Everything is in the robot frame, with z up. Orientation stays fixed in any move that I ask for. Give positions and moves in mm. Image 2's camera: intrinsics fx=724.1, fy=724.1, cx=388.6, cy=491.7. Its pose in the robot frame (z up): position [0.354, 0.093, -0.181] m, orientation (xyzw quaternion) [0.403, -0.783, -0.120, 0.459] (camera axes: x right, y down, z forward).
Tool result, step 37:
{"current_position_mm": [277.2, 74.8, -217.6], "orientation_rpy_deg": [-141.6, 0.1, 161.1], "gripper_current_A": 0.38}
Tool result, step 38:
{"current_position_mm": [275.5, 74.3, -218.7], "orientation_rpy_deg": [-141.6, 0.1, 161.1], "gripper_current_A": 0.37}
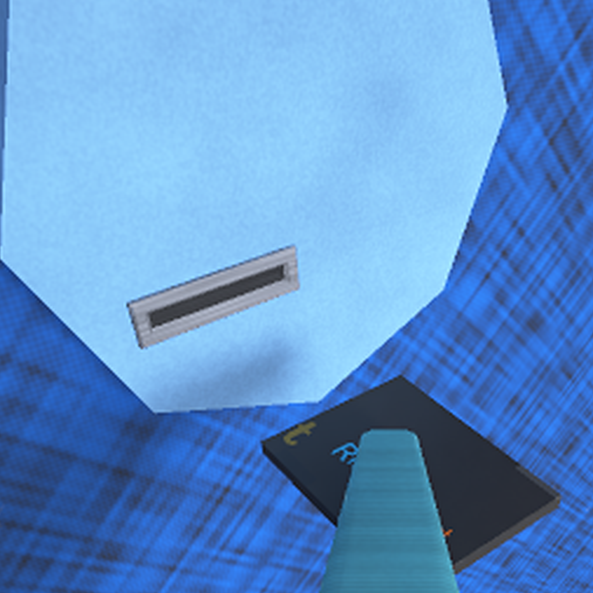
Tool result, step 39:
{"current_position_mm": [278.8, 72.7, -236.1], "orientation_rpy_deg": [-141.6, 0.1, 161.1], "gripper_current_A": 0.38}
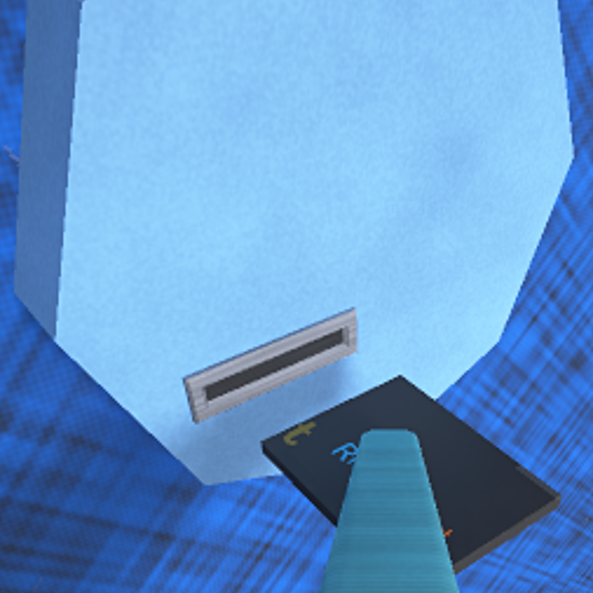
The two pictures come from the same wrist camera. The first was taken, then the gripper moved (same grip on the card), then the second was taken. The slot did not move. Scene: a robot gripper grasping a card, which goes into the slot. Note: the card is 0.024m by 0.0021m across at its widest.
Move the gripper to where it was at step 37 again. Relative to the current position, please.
[-1.6, 2.1, 18.5]

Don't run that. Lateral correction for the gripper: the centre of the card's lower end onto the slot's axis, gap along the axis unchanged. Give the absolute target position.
[278.6, 72.7, -236.1]

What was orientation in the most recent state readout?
[-141.6, 0.1, 161.1]
